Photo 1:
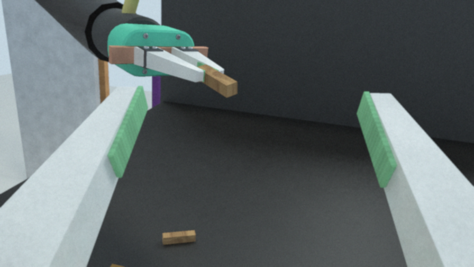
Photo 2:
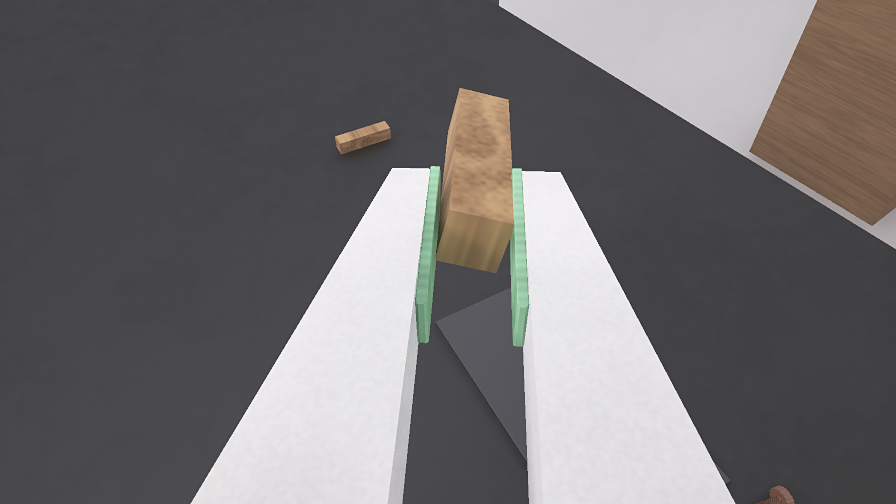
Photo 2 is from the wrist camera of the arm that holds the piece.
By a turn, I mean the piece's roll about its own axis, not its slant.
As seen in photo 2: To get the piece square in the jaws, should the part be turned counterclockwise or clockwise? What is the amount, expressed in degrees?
Counterclockwise, 13.4 deg
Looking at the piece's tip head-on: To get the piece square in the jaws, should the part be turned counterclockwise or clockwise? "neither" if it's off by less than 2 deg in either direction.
Clockwise
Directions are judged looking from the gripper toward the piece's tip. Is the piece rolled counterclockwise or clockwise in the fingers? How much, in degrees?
Clockwise, 13.4 deg
